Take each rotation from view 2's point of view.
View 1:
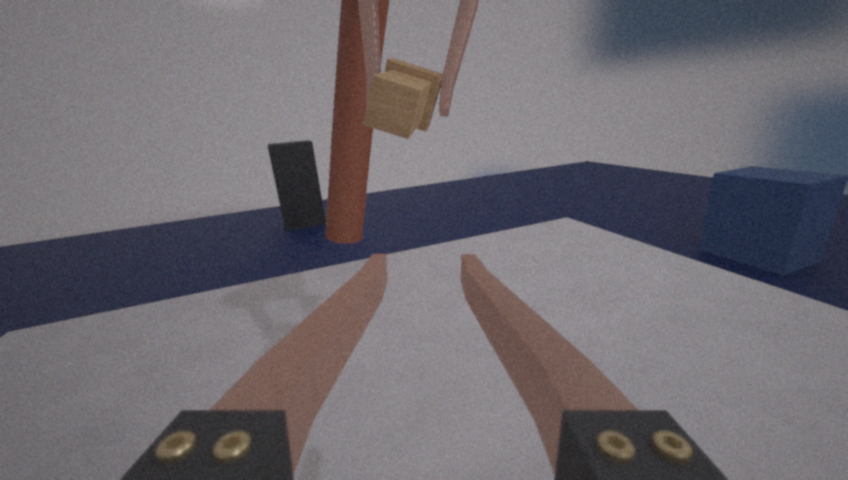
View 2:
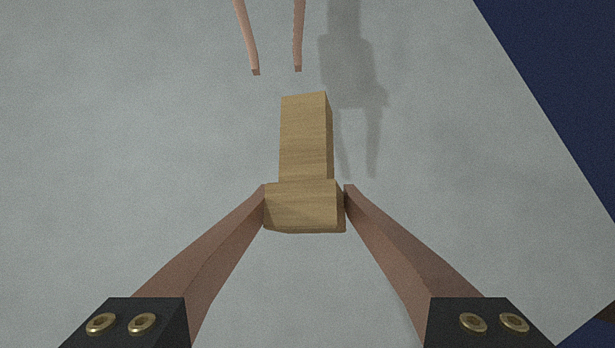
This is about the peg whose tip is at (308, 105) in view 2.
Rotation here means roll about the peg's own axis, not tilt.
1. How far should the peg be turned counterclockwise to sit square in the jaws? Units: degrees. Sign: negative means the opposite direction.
-14
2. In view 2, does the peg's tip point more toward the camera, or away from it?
Away
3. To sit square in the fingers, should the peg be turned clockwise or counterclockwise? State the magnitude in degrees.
Clockwise, 14°
